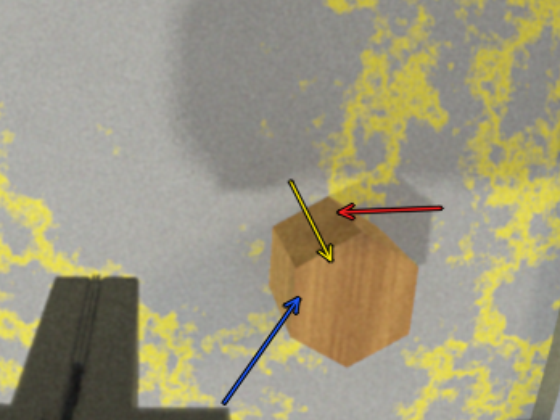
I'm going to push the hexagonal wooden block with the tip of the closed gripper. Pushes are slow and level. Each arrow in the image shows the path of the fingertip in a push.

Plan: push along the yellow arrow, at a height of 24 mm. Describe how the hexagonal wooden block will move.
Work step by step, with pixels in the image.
The push goes from (290, 181) to (330, 260).
In the image, it goes mostly down.
The center of mass is at (338, 277). Projected to the push's height, it's at (342, 283).
The push's line passes through the center of mass.
Pushing down, through the center of mass, slides it with almost no turn.
Answer: It slides along with almost no turn.
